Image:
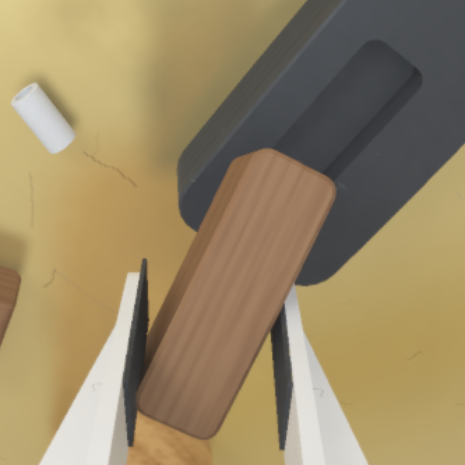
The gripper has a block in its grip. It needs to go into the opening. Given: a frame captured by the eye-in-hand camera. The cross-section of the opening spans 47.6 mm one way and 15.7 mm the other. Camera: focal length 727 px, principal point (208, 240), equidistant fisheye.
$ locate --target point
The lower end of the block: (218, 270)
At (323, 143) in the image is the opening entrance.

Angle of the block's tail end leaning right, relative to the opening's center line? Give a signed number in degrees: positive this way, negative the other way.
8
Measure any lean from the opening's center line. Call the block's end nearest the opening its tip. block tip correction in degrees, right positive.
8
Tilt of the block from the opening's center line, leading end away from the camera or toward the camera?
Away
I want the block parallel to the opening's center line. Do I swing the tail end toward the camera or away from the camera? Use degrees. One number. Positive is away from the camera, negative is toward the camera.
31
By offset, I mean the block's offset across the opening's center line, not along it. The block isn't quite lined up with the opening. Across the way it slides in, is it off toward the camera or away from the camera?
away
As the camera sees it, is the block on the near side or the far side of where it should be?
the far side
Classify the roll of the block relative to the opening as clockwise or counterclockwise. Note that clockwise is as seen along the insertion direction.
Counterclockwise
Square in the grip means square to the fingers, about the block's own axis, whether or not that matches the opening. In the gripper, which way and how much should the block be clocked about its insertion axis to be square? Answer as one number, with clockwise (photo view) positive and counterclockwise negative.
-25°
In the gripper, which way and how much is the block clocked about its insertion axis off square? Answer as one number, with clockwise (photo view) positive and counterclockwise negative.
25°
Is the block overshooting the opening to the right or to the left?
left
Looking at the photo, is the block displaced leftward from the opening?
Yes
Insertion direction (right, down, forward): [-0.06, -0.60, 0.80]
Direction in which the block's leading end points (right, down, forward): [-0.06, -0.08, 1.00]
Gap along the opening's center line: 12 mm
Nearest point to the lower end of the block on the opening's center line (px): (335, 174)
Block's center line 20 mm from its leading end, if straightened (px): (225, 340)
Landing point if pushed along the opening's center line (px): (214, 235)
